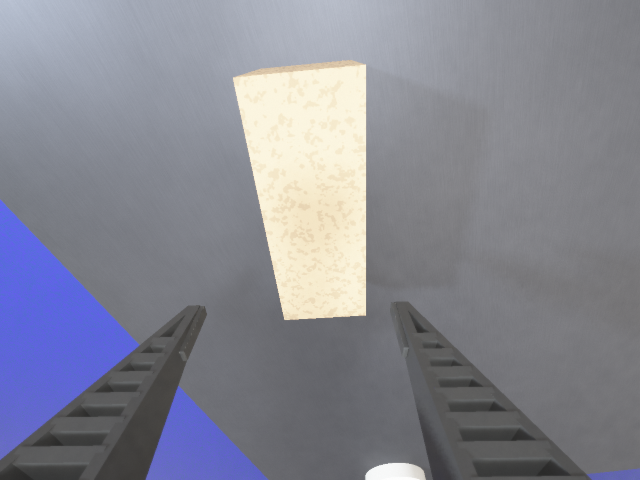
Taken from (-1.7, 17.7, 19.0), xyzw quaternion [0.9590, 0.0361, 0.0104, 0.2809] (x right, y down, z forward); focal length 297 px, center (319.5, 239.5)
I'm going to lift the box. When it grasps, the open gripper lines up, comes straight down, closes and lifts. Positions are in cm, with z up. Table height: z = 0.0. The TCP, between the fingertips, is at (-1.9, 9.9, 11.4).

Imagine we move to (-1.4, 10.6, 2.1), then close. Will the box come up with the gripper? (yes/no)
yes
